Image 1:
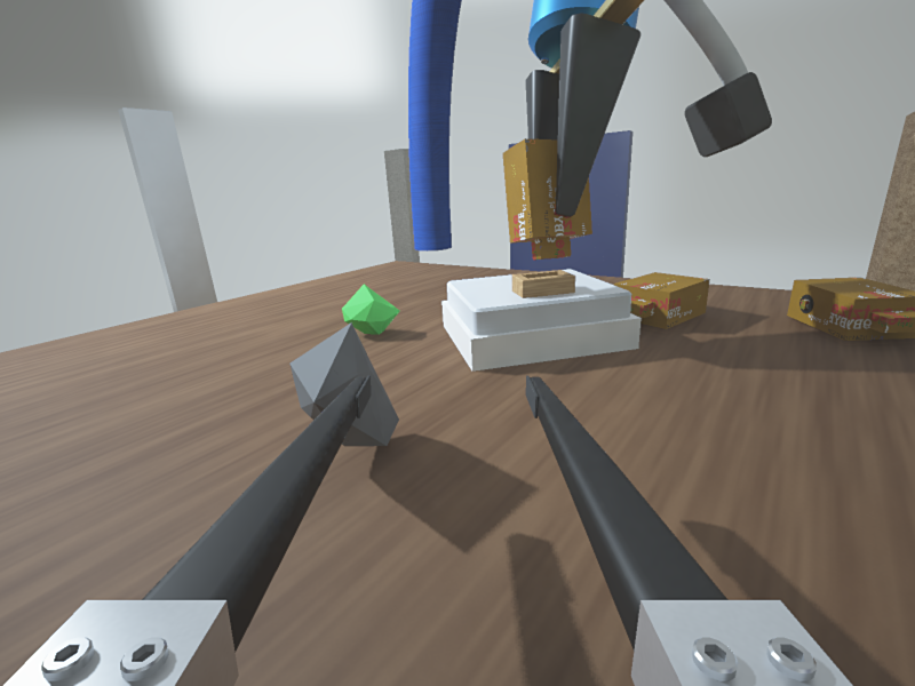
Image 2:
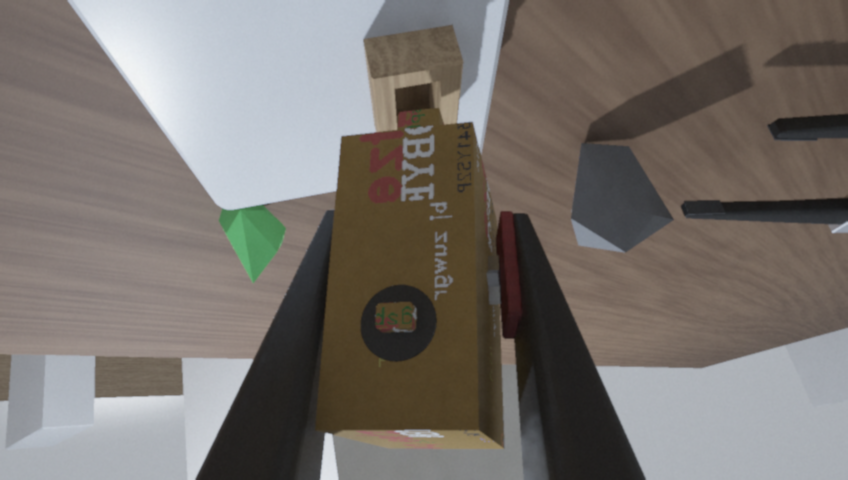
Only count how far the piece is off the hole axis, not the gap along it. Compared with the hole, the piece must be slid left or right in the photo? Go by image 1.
Left
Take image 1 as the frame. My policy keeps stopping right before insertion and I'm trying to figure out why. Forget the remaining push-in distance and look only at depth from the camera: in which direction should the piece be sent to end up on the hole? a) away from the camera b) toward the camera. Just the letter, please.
b
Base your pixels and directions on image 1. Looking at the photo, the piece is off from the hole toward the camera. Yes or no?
No
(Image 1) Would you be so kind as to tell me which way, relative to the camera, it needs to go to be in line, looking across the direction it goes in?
Toward the camera
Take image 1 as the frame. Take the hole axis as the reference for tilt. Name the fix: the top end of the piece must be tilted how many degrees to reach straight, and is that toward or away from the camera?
12 degrees toward the camera
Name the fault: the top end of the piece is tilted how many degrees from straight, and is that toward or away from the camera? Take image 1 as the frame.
12 degrees away from the camera
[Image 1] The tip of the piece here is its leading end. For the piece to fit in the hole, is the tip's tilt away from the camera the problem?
No
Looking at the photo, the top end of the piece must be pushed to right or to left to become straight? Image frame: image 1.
right
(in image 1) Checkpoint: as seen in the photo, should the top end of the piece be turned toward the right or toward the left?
right
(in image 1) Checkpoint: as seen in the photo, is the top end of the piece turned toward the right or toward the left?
left
